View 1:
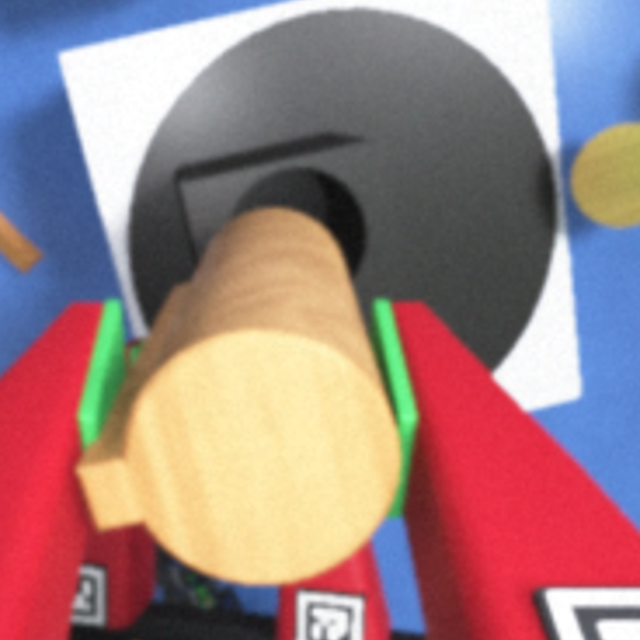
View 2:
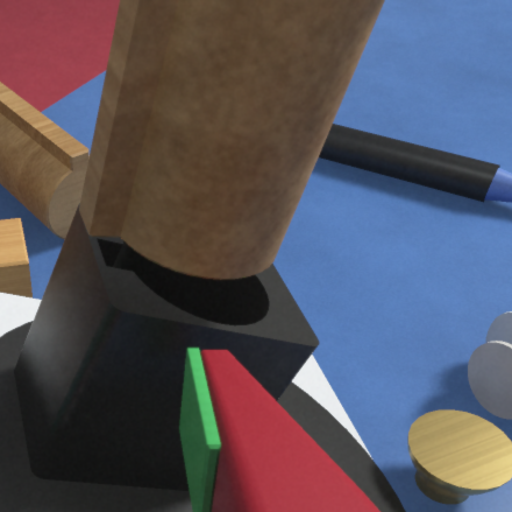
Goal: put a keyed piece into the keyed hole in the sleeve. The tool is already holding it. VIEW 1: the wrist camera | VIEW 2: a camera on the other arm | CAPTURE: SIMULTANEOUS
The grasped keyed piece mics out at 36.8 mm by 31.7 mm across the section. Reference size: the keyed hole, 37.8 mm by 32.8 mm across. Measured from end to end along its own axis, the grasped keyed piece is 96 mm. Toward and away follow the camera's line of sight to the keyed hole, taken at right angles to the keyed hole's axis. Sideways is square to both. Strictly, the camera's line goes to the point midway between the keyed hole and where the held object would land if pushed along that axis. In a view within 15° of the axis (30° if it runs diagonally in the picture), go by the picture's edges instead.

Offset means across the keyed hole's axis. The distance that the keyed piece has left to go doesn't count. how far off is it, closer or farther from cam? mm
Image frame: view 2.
closer, 9 mm

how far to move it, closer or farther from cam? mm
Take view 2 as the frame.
farther, 9 mm

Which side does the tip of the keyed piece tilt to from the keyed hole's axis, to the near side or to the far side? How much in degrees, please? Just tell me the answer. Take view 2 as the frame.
Far side, 4°

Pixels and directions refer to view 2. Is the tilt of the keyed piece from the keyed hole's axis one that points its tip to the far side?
Yes

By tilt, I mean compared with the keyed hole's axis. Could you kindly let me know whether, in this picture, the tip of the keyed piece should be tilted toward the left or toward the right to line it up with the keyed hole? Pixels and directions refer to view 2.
The tip should be tilted toward the left.

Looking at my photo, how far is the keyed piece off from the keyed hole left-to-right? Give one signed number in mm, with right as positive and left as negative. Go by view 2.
-5 mm

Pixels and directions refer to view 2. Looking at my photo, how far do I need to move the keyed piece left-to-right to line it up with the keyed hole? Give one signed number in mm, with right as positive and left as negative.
+5 mm
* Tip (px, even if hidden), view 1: x=272, y=281
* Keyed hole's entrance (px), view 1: x=297, y=240
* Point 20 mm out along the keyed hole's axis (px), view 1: x=314, y=255
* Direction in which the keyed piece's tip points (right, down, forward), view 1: [0.04, -0.33, 0.94]
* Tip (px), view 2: x=192, y=231
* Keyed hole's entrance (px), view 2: x=197, y=272
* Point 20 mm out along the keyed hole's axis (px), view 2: x=245, y=185
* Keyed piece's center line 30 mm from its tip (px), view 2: x=247, y=61
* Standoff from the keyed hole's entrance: 1.1 cm
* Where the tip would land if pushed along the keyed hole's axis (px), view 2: x=166, y=280
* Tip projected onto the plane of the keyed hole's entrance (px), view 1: x=265, y=271
